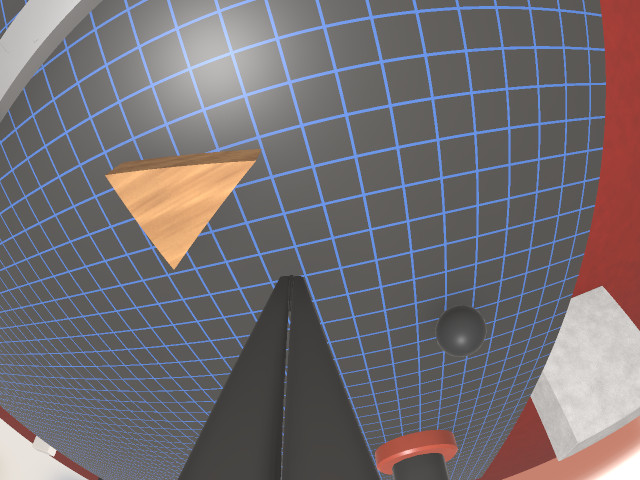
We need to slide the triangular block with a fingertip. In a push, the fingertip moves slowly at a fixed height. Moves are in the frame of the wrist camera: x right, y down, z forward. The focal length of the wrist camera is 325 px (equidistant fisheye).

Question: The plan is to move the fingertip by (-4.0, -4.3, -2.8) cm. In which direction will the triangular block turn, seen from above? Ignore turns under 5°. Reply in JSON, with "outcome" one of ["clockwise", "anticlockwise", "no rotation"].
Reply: {"outcome": "anticlockwise"}

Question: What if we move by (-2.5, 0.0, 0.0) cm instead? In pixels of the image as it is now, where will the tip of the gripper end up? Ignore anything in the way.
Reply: (240, 279)

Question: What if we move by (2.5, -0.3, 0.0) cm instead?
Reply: (346, 273)

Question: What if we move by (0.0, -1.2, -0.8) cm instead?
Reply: (290, 254)
